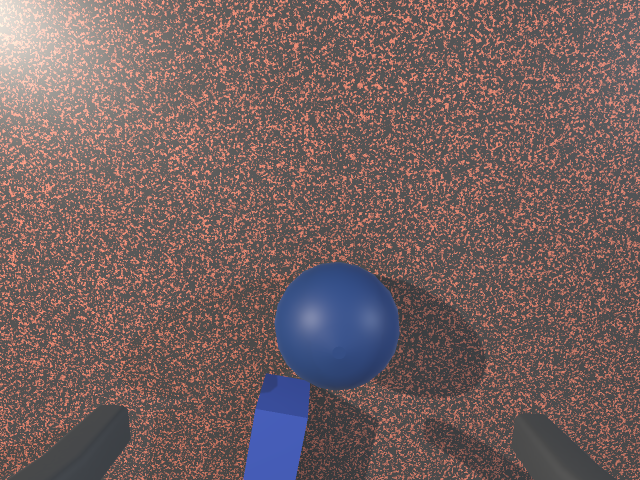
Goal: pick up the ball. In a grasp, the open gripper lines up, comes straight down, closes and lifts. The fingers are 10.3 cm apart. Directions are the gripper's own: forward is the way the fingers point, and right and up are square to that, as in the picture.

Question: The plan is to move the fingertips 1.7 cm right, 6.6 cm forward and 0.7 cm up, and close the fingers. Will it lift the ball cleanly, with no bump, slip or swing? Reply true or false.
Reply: true
